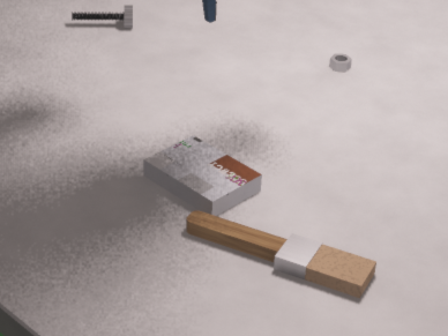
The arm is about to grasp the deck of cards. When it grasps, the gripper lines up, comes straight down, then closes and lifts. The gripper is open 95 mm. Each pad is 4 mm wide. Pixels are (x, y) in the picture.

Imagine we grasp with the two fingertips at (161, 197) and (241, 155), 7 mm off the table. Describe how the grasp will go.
It's held firmly, and lifts cleanly.
